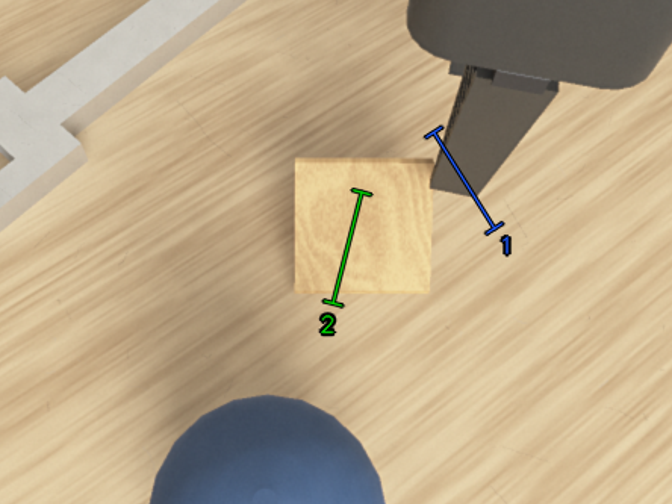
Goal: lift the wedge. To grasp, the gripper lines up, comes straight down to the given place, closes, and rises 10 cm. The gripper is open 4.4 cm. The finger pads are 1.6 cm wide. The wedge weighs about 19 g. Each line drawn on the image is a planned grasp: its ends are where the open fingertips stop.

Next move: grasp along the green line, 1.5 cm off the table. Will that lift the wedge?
No
